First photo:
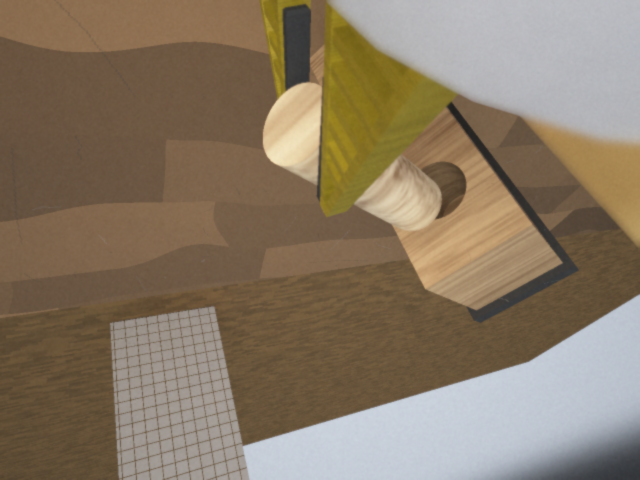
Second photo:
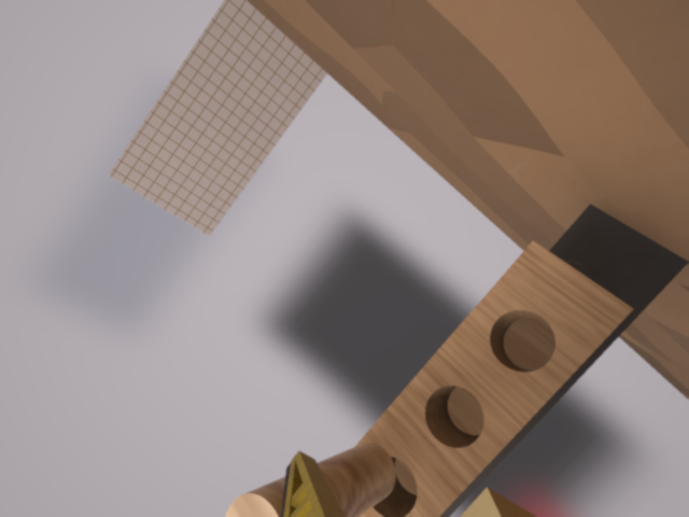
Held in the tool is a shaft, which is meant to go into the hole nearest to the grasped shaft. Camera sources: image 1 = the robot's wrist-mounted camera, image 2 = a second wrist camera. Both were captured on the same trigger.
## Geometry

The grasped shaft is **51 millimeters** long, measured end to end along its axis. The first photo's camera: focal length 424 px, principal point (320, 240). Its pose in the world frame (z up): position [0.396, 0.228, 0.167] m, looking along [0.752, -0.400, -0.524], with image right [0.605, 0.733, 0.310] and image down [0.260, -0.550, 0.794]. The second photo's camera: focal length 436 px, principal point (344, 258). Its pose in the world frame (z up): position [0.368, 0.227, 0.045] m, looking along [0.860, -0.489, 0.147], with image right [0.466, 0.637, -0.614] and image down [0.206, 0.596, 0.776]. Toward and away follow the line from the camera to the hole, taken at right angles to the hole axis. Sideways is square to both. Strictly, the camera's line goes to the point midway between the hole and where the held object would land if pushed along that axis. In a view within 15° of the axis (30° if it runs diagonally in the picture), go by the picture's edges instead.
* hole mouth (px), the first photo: (435, 190)
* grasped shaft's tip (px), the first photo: (413, 203)
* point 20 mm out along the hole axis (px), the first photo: (401, 160)
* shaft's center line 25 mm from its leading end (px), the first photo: (367, 172)
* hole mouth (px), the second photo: (389, 486)
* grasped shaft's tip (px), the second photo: (371, 471)
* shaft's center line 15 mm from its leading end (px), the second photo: (345, 485)
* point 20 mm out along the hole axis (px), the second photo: (359, 506)
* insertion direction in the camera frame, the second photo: [0.47, 0.21, 0.86]
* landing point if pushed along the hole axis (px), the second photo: (374, 469)
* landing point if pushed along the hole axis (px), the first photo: (416, 205)

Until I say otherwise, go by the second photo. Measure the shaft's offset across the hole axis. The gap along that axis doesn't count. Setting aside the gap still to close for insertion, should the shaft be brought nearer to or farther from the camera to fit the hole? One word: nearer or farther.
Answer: nearer

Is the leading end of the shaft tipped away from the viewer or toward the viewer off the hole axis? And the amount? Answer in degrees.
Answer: 3 degrees toward

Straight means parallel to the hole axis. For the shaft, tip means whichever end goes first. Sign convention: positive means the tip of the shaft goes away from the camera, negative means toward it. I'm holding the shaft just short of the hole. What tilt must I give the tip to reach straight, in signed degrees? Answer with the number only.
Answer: 3

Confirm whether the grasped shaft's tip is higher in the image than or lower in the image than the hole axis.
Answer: higher

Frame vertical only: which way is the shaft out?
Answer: Toward the top

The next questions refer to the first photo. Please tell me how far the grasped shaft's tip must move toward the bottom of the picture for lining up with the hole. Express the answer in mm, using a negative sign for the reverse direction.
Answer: -6.3

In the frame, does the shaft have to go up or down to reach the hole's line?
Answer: It has to go up in the frame.
